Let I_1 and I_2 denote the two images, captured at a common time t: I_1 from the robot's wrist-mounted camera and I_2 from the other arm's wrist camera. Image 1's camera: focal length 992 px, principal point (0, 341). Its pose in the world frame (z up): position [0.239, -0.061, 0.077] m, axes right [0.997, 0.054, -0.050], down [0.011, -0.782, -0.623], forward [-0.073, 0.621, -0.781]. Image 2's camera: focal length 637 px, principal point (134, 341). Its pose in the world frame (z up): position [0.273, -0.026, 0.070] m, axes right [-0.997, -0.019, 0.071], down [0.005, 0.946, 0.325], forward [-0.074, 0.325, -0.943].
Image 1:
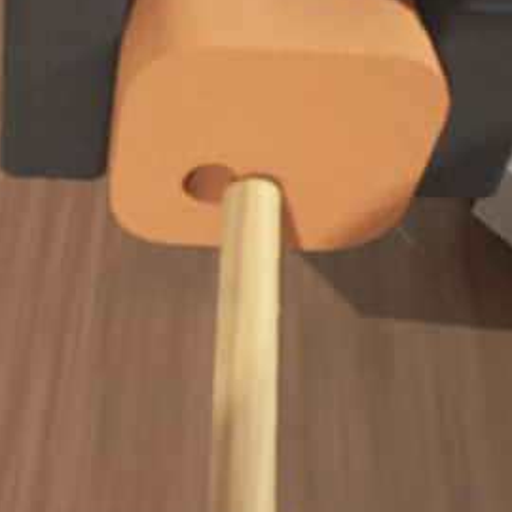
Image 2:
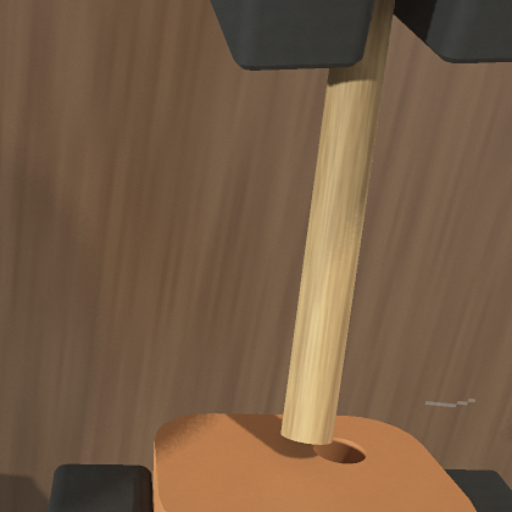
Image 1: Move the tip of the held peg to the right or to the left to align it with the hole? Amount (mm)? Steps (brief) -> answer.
Tip at (251, 195), hole at (209, 184)
Gap along the axis ≈ 1.4 mm
Pushed straight in, it lands at (249, 184)
Its miss has a component of 39.3 px to the right
Scale that way ≈ 12.28 px/mm
Offset = 39.3 / 12.28 = 3.2 mm
=> left, 3.2 mm
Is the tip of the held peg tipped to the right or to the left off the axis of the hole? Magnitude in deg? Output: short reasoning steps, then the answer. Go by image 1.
Tip at (251, 195)
20 mm back along its center line: (243, 417)
If it were straight, that would be at (281, 387)
The difference has a component of 41.5 px to the left
At about 14.33 px/mm, that's 41.5 / 14.33 = 2.9 mm
Its tail end leans asin(2.9 / 20) = 8° that way, so its tip points to the right
=> right, 8°
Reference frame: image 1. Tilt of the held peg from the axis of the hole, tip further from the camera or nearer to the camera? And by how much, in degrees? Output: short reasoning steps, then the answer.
If it were straight, the held peg would be seen about 43° from end-on
It's seen about 54° from end-on
Its tail end leans 54 - 43 = 11° further from the camera, so its tip points nearer to the camera
=> nearer, 11°
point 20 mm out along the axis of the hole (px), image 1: (232, 371)
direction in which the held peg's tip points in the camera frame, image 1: [0.14, -0.89, 0.44]
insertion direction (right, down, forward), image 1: [0.05, -0.77, 0.64]
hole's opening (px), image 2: (339, 450)
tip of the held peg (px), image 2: (306, 437)
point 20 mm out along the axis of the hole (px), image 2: (372, 232)
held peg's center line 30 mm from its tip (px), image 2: (353, 93)
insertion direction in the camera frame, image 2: [-0.02, 0.94, 0.35]
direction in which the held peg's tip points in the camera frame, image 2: [-0.10, 0.99, 0.12]
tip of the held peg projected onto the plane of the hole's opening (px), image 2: (304, 451)
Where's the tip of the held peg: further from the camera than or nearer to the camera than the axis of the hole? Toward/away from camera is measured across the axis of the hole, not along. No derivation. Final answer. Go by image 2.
nearer
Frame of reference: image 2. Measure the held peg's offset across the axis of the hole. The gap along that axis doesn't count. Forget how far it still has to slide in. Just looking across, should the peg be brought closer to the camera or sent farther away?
farther away
